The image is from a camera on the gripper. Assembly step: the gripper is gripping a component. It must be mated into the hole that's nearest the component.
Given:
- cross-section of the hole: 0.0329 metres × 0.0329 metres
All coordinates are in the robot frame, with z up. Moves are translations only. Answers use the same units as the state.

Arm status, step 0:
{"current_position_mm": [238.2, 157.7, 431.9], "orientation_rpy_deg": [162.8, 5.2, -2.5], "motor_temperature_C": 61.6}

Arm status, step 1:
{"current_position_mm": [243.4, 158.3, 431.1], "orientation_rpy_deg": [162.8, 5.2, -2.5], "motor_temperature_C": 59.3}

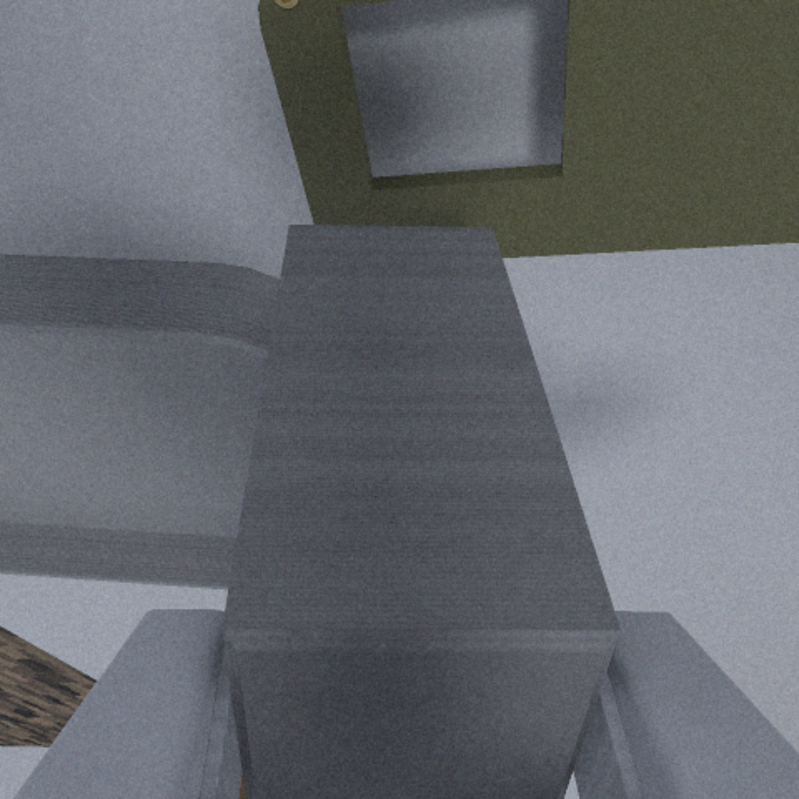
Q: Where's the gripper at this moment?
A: [243.4, 158.3, 431.1]
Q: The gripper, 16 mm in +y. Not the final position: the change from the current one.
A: [0.0, 16.0, 0.0]
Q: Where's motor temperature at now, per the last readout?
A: 59.3 C
